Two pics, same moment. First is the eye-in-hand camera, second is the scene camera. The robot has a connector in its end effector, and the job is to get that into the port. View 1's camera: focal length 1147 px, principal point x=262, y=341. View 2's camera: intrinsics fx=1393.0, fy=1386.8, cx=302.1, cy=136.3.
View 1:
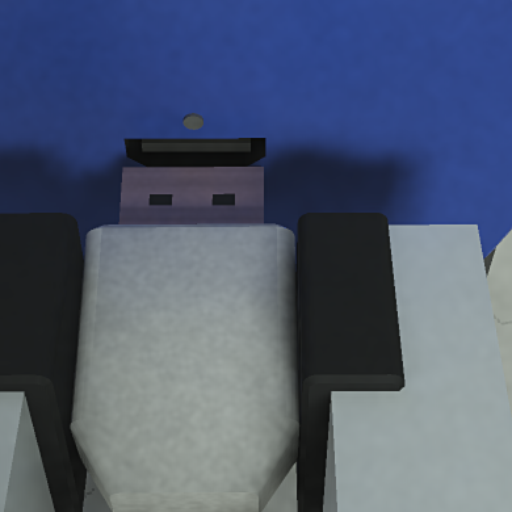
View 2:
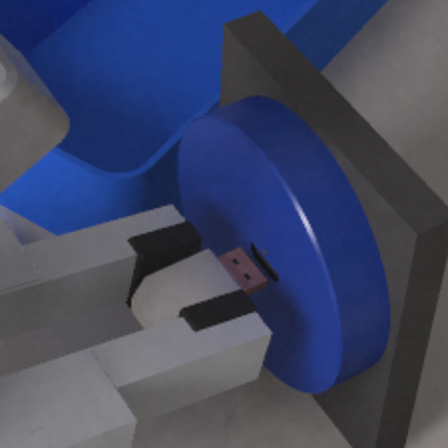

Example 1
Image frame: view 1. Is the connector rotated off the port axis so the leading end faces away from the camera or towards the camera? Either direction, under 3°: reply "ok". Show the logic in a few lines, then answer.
Leading end at x=194, y=179
30 mm back along its center line: x=187, y=450
If it were straight, that would be at x=185, y=450
The difference has a component of 0.0 px away from the camera
At about 4.69 px/mm, that's 0.0 / 4.69 = 0.0 mm
Its tail end leans asin(0.0 / 30) = 0° that way
=> ok

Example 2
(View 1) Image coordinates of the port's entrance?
x=196, y=153

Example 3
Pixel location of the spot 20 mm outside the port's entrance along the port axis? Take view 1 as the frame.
x=190, y=320

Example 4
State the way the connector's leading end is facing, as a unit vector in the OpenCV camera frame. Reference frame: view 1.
[-0.01, -0.87, 0.50]

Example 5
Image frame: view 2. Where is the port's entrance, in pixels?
x=264, y=263

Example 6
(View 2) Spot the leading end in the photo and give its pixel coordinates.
x=254, y=268

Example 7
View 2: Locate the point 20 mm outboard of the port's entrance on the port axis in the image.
x=202, y=292

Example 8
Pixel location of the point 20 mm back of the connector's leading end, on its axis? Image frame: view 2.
x=192, y=297

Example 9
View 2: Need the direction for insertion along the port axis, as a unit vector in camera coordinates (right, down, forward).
[0.83, -0.35, 0.43]

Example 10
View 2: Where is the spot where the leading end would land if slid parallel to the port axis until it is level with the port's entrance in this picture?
x=264, y=263

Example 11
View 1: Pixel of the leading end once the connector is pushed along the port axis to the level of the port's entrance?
x=195, y=152
